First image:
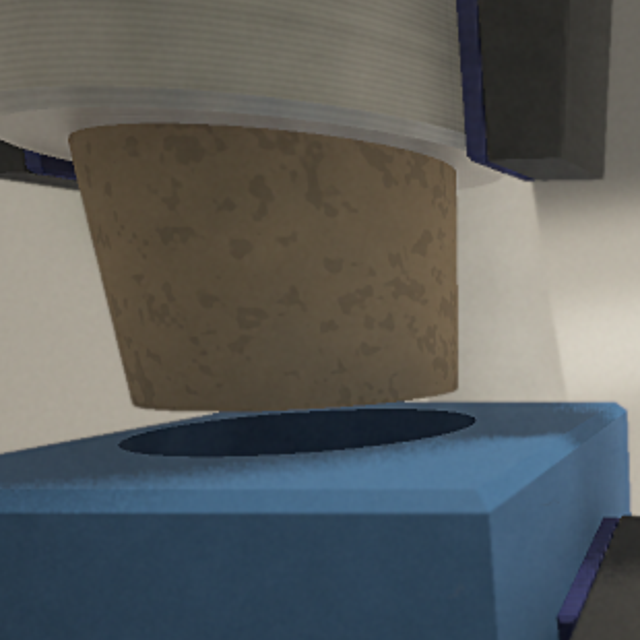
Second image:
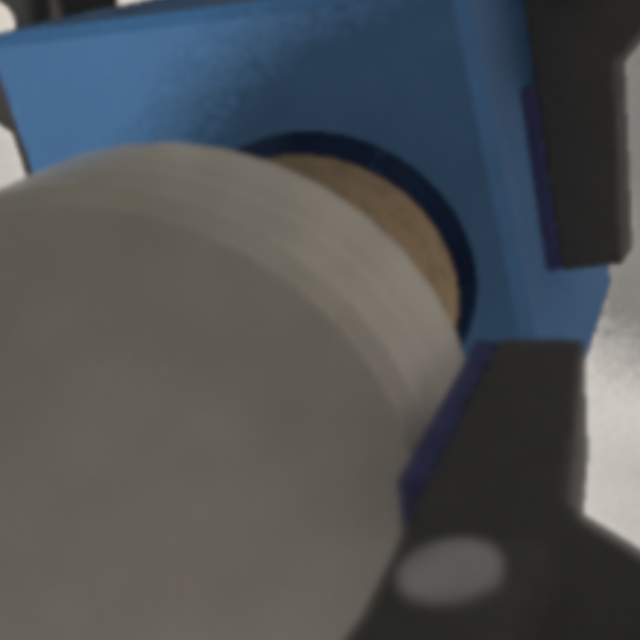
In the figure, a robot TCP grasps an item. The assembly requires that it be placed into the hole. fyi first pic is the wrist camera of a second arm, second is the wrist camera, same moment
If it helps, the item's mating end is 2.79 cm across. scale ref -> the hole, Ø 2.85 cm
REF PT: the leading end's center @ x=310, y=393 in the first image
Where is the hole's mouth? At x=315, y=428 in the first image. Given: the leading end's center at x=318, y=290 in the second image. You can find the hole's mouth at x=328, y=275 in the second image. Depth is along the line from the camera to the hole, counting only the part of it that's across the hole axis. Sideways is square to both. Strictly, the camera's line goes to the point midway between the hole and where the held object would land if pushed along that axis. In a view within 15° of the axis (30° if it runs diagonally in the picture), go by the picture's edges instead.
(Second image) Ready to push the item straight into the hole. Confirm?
Yes. It's lined up and straight, so push it straight in.
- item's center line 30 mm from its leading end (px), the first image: x=270, y=47
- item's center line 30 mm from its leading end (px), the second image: x=147, y=460
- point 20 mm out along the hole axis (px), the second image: x=234, y=369
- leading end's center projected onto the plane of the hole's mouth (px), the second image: x=330, y=277
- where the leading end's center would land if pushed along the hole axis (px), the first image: x=314, y=427
